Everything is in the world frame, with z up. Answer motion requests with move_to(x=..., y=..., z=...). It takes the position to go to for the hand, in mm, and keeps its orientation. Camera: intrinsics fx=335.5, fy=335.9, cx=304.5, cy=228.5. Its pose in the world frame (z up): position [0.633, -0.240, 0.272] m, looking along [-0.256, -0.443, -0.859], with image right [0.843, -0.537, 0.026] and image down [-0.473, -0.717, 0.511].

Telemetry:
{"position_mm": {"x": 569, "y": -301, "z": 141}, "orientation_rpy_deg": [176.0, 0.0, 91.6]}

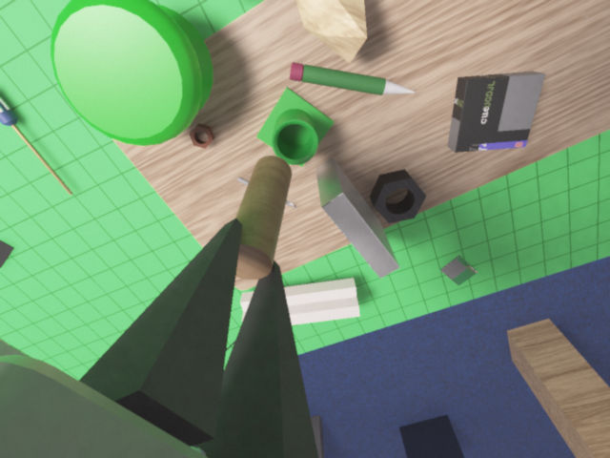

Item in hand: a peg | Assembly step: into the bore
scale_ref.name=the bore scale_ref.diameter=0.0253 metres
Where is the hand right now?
{"x": 569, "y": -301, "z": 141}
